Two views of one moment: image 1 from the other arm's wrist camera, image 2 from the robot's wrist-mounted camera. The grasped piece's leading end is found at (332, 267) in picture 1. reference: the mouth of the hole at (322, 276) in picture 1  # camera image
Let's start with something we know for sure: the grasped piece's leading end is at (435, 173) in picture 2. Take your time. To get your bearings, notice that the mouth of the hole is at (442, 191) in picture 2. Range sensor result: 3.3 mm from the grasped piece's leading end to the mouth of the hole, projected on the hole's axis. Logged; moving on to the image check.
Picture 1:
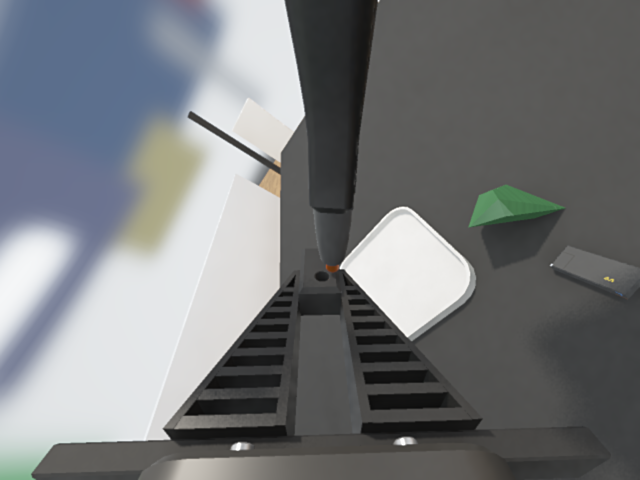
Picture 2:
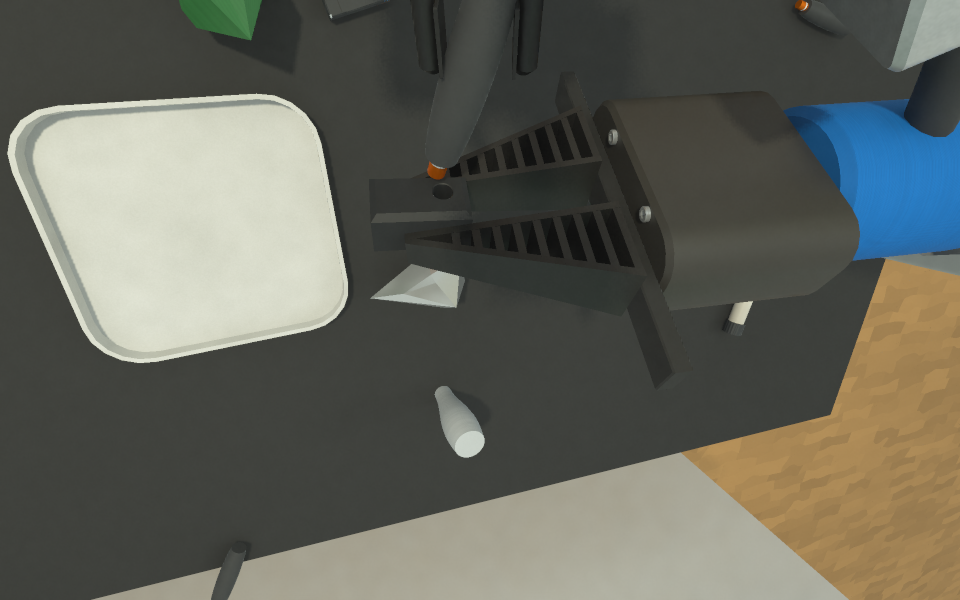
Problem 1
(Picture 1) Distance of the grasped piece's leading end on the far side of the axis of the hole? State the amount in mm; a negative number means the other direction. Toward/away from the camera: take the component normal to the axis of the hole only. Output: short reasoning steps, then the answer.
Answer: Picture 1: tip at (332, 267), hole at (322, 276)
Picture 2: tip at (435, 173), hole at (442, 191)
Let g be the gap along the axis, d the offset away from picture 1's camera, and s the offset to the right in picture 1
s ≈ 4.4 mm
In picture 1 it looks 3.7 mm out along the axis: 0.73 g + 0.69 d - 0.02 s = 3.7
In picture 2 it looks -2.5 mm across the axis (right is positive): -0.99 d - 0.11 s = -2.5
Solving: g = 3.3 mm, d = 2.0 mm
So: 2.0
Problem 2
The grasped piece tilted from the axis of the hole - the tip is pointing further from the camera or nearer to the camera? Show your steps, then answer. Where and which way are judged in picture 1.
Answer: If it were straight, the grasped piece would be seen about 49° from end-on
It's seen about 38° from end-on
Its tail end leans 49 - 38 = 11° nearer to the camera, so its tip points further from the camera
So: further
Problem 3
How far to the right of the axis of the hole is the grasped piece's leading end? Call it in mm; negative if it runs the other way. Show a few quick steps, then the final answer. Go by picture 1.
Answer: Tip at (332, 267), hole at (322, 276)
Gap along the axis ≈ 3.3 mm
Pushed straight in, it lands at (332, 273)
Its miss has a component of 10.0 px to the right
Scale that way ≈ 2.25 px/mm
Offset = 10.0 / 2.25 = 4.4 mm
So: 4.4
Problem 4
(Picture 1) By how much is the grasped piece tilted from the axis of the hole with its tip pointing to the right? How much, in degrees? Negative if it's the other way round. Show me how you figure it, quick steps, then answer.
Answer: Tip at (332, 267)
20 mm back along its center line: (332, 234)
If it were straight, that would be at (333, 228)
The difference has a component of 0.8 px to the left
At about 2.61 px/mm, that's 0.8 / 2.61 = 0.3 mm
Its tail end leans asin(0.3 / 20) = 1° that way, so its tip points to the right
So: 1
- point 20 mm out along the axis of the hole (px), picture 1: (321, 238)
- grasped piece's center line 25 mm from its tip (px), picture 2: (457, 106)
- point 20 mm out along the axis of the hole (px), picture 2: (446, 140)
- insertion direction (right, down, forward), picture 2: [-0.12, 0.51, 0.85]
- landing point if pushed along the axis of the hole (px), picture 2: (435, 180)
